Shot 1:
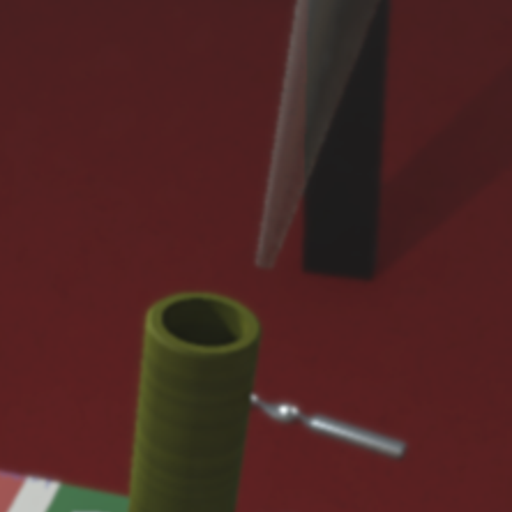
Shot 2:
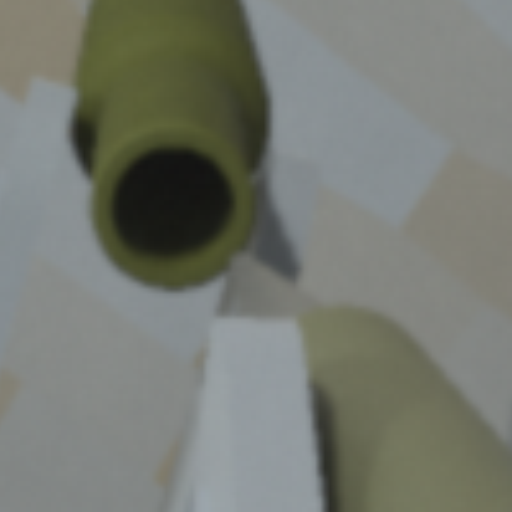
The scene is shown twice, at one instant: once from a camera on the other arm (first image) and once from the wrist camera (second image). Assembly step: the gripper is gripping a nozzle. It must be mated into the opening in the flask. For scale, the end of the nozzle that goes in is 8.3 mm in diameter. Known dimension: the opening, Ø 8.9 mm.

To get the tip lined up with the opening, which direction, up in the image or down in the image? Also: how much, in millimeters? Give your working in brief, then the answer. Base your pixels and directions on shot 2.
Tip at (241, 265), opening at (173, 208)
Gap along the axis ≈ 7.7 mm
Pushed straight in, it lands at (238, 243)
Its miss has a component of 34.8 px down in the image
Scale that way ≈ 14.37 px/mm
Offset = 34.8 / 14.37 = 2.4 mm
So: 2.4 mm up

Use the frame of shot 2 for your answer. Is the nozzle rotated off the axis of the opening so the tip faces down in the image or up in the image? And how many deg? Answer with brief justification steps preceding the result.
Tip at (241, 265)
50 mm back along its center line: (388, 476)
If it were straight, that would be at (271, 464)
The difference has a component of 13.7 px down in the image
At about 20.08 px/mm, that's 13.7 / 20.08 = 0.7 mm
Its back end leans asin(0.7 / 50) = 1° that way, so its tip points up in the image
So: 1° up

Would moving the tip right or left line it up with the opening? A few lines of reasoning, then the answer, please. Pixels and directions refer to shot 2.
Tip at (241, 265), opening at (173, 208)
Gap along the axis ≈ 7.7 mm
Pushed straight in, it lands at (238, 243)
Its miss has a component of 64.9 px right
Scale that way ≈ 14.28 px/mm
Offset = 64.9 / 14.28 = 4.5 mm
So: left

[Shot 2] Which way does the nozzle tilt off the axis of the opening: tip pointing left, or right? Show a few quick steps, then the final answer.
Tip at (241, 265)
50 mm back along its center line: (388, 476)
If it were straight, that would be at (271, 464)
The difference has a component of 116.9 px right
At about 19.92 px/mm, that's 116.9 / 19.92 = 5.9 mm
Its back end leans asin(5.9 / 50) = 7° that way, so its tip points left
So: left
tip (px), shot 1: (264, 264)
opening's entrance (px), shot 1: (204, 321)
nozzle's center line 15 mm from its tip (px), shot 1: (302, 128)
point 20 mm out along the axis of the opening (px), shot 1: (225, 146)
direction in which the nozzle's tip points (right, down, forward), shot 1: [-0.14, 0.88, 0.46]
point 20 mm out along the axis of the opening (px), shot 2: (175, 265)
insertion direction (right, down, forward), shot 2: [0.02, 0.03, 1.00]
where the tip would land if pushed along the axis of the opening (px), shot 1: (255, 328)

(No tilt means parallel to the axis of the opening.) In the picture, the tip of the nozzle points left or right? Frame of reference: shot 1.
left

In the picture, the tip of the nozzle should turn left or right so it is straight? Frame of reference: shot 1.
right
